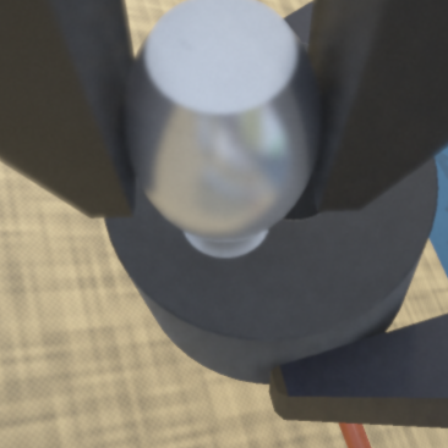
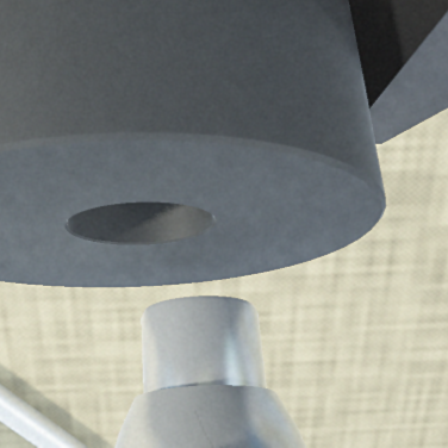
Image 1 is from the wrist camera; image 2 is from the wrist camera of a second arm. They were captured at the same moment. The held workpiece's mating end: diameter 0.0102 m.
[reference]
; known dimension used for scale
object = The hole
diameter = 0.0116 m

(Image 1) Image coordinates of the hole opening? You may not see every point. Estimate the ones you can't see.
[294, 176]

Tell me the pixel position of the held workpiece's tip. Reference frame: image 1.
[225, 217]

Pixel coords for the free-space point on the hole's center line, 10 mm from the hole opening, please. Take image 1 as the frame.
[293, 136]

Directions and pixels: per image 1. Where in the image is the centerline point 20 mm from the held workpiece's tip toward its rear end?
[223, 123]

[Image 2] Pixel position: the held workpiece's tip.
[199, 310]

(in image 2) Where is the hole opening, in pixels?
[140, 225]

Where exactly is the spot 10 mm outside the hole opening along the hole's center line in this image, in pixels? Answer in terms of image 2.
[144, 359]

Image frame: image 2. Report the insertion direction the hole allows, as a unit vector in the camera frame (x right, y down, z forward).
[-0.02, -0.89, 0.45]

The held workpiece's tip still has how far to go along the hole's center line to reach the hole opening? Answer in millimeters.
5.0 mm

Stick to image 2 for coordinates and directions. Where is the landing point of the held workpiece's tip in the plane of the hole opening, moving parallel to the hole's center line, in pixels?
[195, 254]

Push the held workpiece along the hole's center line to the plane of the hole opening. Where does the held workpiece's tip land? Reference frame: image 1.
[229, 234]

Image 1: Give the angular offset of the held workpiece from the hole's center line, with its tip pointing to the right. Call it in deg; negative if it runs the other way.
-5

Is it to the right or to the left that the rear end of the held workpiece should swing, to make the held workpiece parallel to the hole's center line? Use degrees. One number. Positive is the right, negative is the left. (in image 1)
-5

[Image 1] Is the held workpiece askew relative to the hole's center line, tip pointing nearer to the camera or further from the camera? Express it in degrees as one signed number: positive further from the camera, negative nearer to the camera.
-1

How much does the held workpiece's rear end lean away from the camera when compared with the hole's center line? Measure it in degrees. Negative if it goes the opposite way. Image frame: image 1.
1

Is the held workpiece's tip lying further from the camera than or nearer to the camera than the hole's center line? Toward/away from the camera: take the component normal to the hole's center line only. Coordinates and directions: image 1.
nearer

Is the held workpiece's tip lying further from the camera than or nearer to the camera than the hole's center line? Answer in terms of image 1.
nearer
